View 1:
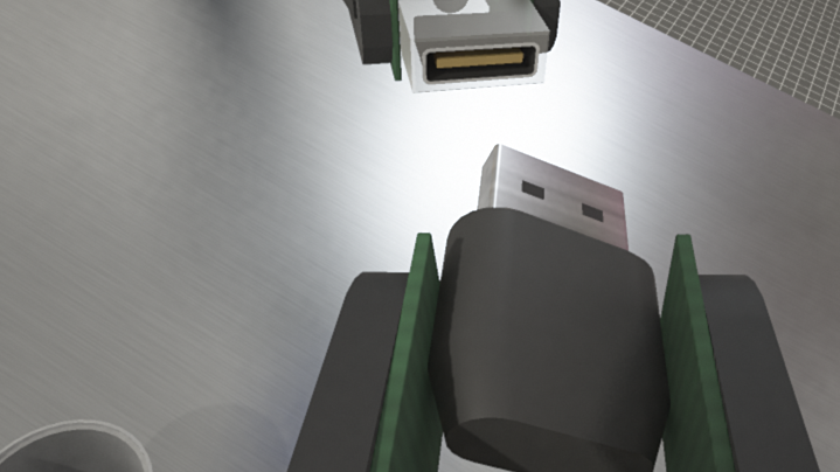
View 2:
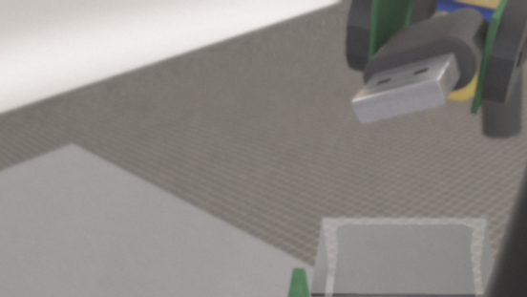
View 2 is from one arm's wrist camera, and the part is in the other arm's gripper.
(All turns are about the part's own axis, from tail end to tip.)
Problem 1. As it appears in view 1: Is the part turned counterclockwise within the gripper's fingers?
no
